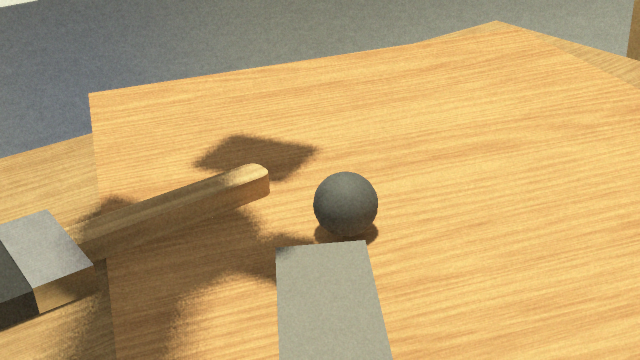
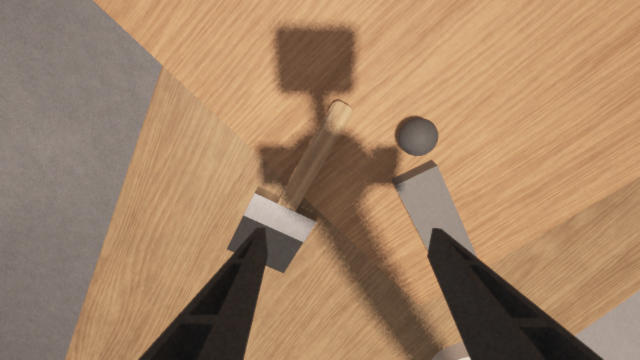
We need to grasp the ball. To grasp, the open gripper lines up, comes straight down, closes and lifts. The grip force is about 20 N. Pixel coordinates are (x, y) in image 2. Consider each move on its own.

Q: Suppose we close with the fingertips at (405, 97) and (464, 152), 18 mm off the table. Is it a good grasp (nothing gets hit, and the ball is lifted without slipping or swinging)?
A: No.

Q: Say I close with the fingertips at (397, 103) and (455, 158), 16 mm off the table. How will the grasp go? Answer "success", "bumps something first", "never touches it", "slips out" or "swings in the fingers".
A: success

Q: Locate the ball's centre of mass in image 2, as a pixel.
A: (417, 137)
